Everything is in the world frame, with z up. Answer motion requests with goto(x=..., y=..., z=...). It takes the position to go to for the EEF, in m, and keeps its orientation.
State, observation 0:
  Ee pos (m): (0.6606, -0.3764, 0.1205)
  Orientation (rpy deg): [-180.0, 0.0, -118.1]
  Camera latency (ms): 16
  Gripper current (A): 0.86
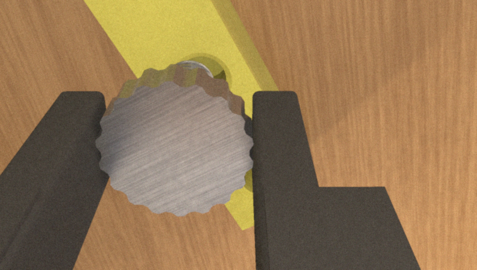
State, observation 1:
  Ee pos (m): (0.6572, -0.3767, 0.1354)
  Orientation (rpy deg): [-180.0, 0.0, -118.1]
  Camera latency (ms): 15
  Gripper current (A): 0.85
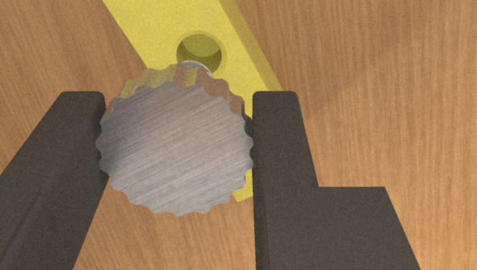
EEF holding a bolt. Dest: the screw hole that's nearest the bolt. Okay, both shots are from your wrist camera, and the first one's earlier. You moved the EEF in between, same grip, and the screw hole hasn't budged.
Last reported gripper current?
0.85 A
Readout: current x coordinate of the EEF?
0.6572
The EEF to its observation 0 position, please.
goto(x=0.6606, y=-0.3764, z=0.1205)
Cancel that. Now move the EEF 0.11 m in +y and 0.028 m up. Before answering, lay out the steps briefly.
Now at (0.6572, -0.3767, 0.1354)
Move by (0.0000, 0.1100, 0.0280)
x: 0.6572 + 0.0000 = 0.6572
y: -0.3767 + 0.1100 = -0.2667
z: 0.1354 + 0.0280 = 0.1634
Final answer: goto(x=0.6572, y=-0.2667, z=0.1634)
